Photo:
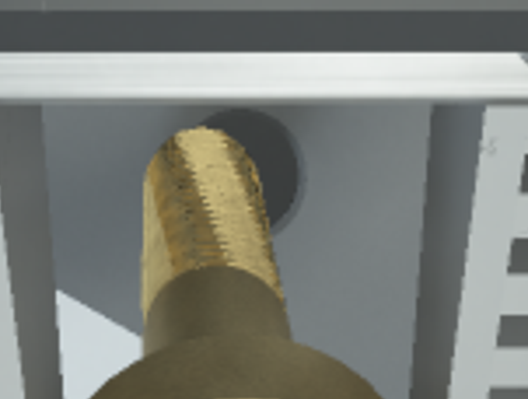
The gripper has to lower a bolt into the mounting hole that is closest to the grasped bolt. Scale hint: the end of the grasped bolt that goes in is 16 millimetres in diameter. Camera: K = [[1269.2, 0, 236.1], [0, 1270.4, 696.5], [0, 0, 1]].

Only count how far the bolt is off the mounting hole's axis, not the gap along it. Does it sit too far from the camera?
Yes.

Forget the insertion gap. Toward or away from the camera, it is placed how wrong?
Too far away from the camera

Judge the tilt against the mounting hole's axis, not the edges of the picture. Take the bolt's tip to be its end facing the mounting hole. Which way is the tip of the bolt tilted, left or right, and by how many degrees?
Left, 3 degrees

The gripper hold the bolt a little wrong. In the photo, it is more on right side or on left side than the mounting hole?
Left side

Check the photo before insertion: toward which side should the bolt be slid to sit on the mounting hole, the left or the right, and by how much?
The right, 5.4 mm

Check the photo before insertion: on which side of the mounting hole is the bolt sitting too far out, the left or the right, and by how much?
The left, 5.4 mm
